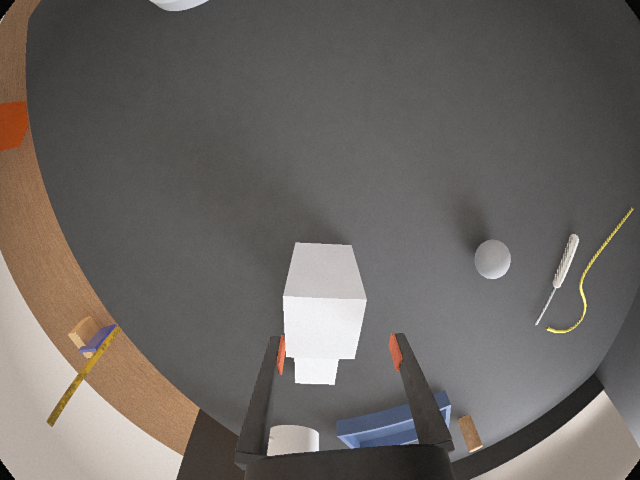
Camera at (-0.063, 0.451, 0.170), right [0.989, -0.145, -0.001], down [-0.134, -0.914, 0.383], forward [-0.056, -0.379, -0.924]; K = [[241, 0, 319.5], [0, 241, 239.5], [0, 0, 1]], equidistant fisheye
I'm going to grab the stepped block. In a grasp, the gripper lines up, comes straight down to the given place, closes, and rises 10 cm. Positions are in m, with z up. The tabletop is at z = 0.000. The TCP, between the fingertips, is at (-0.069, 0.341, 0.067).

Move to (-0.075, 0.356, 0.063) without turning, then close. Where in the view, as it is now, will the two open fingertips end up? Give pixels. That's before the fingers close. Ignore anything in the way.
(269, 319) and (378, 318)

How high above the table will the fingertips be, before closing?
0.063 m

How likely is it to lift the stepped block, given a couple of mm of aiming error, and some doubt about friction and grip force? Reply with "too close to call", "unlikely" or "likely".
likely

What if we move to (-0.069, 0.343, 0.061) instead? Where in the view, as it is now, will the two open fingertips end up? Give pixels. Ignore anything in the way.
(285, 332) and (387, 329)

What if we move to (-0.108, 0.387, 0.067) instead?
(199, 284) and (314, 287)

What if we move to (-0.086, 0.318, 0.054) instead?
(271, 351) and (361, 351)

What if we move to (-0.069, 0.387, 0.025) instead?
(277, 245) and (375, 244)

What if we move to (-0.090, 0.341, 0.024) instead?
(265, 302) and (349, 303)

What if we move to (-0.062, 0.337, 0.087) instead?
(294, 371) and (408, 365)
